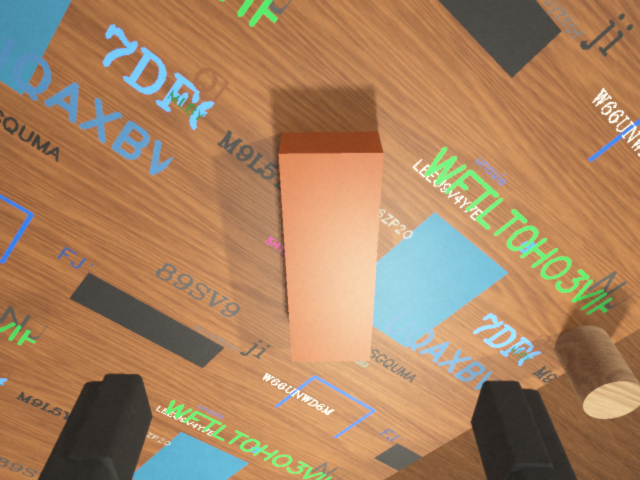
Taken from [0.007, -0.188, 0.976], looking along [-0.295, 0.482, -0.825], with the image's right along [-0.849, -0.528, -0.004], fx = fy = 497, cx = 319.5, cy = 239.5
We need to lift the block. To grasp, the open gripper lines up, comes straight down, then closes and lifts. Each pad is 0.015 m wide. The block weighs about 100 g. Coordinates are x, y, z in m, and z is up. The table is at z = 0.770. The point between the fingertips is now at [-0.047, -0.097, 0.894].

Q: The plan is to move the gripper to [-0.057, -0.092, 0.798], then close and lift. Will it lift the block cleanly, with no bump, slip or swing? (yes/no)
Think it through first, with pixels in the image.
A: Open fingertips: [229, 225] and [426, 229]
Their height above the table: 0.028 m
Way in: clear.
Between the pads: nothing. They close 0.006 m short of it.
Answer: no

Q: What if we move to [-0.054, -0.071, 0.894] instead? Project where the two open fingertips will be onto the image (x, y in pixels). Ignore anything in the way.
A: [137, 455] and [431, 460]
